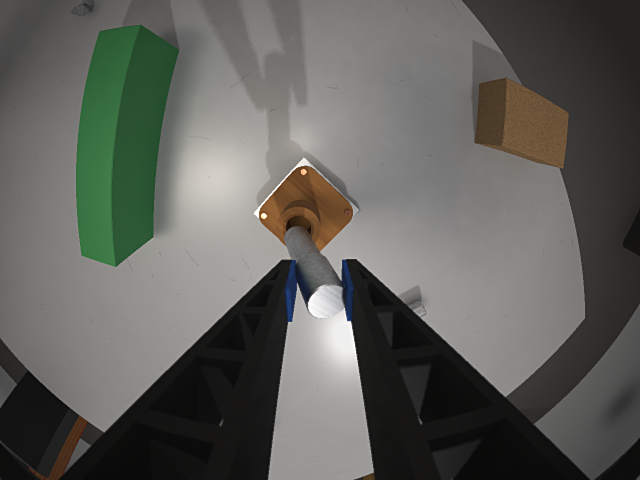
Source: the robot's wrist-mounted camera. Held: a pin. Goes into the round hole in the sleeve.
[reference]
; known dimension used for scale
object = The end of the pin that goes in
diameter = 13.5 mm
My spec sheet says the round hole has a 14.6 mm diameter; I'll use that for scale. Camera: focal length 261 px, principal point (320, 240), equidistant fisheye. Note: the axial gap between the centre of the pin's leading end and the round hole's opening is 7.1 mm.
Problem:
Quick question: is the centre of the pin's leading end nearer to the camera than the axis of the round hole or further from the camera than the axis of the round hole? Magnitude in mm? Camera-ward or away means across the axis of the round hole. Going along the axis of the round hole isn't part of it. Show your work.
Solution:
Tip at (296, 236), round hole at (298, 228)
Gap along the axis ≈ 7.1 mm
Pushed straight in, it lands at (297, 232)
Its miss has a component of 3.9 px further from the camera
Scale that way ≈ 1.71 px/mm
Offset = 3.9 / 1.71 = 2.3 mm
Final answer: 2.3 mm further
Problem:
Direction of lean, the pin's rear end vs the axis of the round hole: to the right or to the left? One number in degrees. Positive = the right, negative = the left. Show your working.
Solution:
Tip at (296, 236)
50 mm back along its center line: (322, 290)
If it were straight, that would be at (285, 277)
The difference has a component of 40.3 px to the right
At about 2.72 px/mm, that's 40.3 / 2.72 = 14.8 mm
Its rear end leans asin(14.8 / 50) = 17° that way, so its tip points to the left
Final answer: 17
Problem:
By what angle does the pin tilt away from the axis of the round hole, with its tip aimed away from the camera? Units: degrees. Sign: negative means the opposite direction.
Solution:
-3
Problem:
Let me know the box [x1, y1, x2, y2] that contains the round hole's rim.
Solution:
[285, 216, 311, 241]
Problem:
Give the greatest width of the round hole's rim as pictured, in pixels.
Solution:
26
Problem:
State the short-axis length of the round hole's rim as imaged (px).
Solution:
25
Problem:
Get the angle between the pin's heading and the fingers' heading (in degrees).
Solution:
17
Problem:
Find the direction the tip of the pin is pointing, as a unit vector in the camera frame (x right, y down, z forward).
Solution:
[-0.28, -0.42, 0.87]
